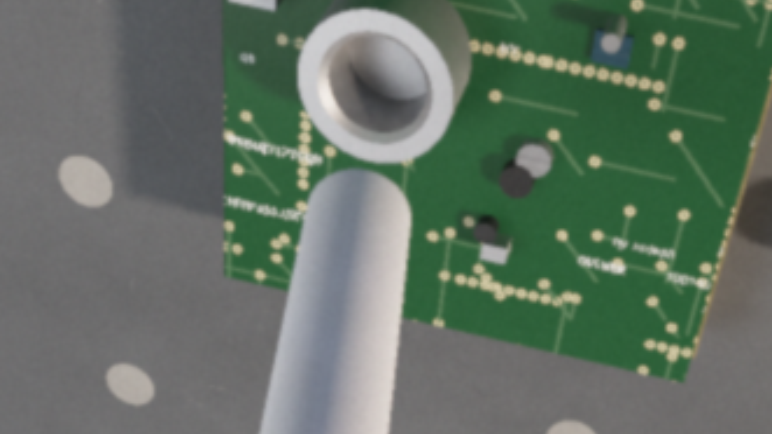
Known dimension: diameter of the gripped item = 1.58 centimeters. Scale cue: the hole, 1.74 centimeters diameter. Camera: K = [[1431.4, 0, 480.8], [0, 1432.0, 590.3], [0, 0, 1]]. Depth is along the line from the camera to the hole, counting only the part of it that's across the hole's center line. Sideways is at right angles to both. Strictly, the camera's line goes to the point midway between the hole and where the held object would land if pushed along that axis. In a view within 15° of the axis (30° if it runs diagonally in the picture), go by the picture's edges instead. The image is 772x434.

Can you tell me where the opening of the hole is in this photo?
[374, 89]
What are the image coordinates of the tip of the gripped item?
[358, 216]
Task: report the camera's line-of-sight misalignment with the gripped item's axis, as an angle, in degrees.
31.0
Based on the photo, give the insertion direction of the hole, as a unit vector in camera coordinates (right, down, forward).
[0.20, -0.69, 0.69]
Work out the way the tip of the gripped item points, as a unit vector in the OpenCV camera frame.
[0.02, -0.71, 0.71]
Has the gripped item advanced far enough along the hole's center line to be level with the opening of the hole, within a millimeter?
No
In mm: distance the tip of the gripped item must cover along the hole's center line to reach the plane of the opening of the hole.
38.1 mm
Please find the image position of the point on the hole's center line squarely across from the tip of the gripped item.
[311, 202]
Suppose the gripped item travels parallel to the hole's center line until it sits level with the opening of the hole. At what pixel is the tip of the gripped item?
[417, 101]
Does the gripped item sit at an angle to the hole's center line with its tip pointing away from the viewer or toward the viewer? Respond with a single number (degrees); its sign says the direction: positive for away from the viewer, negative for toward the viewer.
5.1
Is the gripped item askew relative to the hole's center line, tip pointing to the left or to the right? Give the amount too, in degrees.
9.2 degrees left
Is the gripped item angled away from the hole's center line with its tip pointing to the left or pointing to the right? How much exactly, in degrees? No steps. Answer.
9.2 degrees left
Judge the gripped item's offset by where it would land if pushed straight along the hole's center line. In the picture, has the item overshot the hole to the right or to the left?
It has overshot to the right.
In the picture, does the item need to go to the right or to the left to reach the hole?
It needs to go to the left.
